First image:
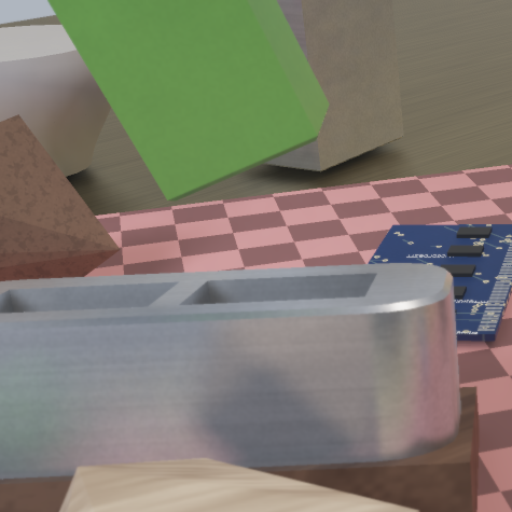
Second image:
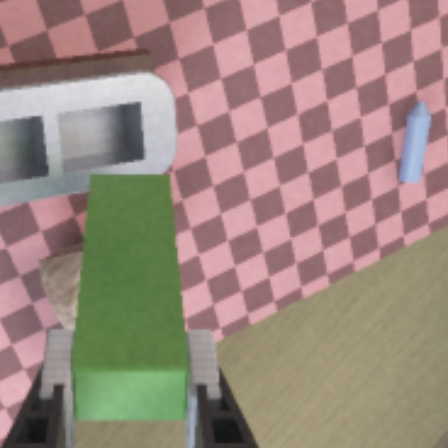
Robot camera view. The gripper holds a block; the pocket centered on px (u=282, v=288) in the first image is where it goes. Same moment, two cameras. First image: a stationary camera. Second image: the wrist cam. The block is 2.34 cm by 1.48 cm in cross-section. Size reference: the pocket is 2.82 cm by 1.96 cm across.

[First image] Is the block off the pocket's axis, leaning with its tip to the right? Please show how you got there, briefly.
Tip at (252, 155)
20 mm back along its center line: (180, 24)
If it were straight, that would be at (237, 8)
The difference has a component of 58.0 px to the left
At about 7.5 px/mm, that's 58.0 / 7.5 = 7.7 mm
Its rear end leans asin(7.7 / 20) = 23° that way, so its tip points to the right
So: yes
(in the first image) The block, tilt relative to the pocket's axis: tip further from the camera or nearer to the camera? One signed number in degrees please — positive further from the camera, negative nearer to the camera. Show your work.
If it were straight, the block would be seen about 85° from end-on
It's seen about 77° from end-on
Its rear end leans 85 - 77 = 8° nearer to the camera, so its tip points further from the camera
So: 8
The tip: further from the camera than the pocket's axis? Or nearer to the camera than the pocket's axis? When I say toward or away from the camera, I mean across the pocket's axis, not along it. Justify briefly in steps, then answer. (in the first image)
The first image: tip at (252, 155), pocket at (282, 288)
The second image: tip at (130, 194), pocket at (102, 137)
Let g be the gap along the axis, d the offset away from the first image's camera, and s the offset to the right in the first image
s ≈ -2.4 mm
In the first image it looks 19.2 mm out along the axis: 0.98 g + 0.18 d = 19.2
In the second image it looks 15.7 mm out along the axis: 0.35 g - 0.69 d + 0.64 s = 15.7
Solving: g = 22.1 mm, d = -13.8 mm
So: nearer
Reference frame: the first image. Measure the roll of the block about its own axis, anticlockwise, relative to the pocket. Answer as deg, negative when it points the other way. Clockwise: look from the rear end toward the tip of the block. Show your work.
Across its tip, its midline runs from (185, 184) to (321, 125)
Matched to the pocket, that would run from (184, 185) to (321, 124)
So it's rolled about 2° clockwise
So: -2
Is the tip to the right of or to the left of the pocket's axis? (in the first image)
left
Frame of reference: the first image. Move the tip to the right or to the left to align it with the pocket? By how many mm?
2.4 mm right
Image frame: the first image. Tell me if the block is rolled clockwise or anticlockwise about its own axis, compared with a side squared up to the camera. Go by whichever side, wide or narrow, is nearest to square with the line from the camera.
clockwise
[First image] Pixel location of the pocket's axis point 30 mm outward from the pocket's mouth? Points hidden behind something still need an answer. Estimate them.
(262, 93)
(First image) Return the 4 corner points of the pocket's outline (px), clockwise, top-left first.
(178, 305), (207, 280), (377, 273), (364, 296)
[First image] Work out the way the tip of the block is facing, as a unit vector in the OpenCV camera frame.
[0.38, 0.79, 0.48]
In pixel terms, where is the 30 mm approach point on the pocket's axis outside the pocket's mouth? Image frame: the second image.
(134, 155)
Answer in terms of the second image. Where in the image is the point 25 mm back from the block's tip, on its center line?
(130, 239)
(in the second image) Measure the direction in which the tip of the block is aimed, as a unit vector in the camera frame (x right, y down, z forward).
[0.00, -0.49, 0.87]
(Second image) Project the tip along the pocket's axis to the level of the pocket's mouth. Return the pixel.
(107, 178)
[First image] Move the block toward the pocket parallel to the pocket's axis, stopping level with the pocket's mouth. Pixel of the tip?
(268, 306)
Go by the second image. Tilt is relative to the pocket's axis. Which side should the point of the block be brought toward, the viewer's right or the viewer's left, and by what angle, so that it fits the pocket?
The viewer's left, 19°
